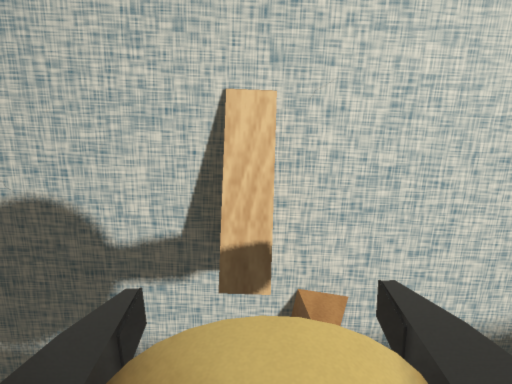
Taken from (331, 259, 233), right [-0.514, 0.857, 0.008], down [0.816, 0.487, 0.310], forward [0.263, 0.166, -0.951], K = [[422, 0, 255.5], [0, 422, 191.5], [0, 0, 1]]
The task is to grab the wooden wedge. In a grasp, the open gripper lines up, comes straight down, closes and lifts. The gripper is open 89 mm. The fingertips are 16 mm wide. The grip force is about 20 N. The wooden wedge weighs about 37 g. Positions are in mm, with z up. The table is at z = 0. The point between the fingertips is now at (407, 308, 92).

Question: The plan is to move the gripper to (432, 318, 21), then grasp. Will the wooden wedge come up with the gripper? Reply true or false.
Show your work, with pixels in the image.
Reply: Open fingertips: (172, 275) and (330, 269)
Their height above the table: 21 mm
Way in: clear.
The fingers overlap it by 21 mm from their tips.
Width at the pads: 26 mm
Once gripped, the pads press on it head-on.
Weight: about 37 g
Center of mass: (247, 210), 33 mm horizontally from the middle of where it's gripped
The pads can hold that.
Answer: true

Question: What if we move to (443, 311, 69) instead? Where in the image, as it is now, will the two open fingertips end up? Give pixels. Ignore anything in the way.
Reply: (127, 339) and (321, 333)

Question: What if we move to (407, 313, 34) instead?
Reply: (181, 246) and (353, 240)
